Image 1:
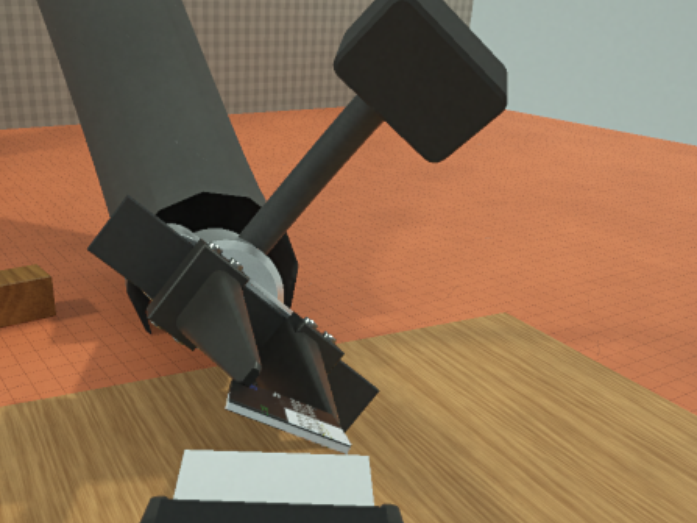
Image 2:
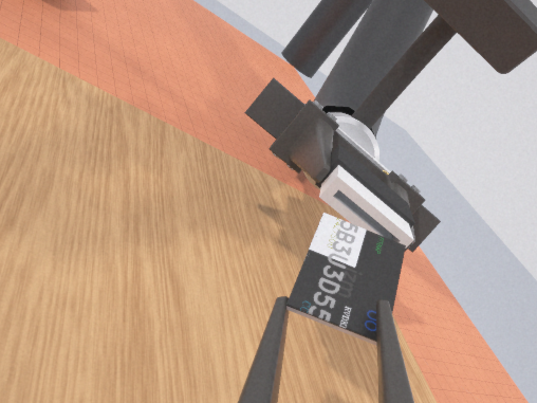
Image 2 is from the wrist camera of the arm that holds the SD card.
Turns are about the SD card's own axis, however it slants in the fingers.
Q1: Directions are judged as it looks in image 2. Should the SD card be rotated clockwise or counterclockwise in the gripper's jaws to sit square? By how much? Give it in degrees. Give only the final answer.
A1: counterclockwise, 17 deg

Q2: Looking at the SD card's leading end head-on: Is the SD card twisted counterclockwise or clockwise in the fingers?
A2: counterclockwise

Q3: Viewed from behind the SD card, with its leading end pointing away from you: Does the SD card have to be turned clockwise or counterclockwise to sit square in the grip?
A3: counterclockwise
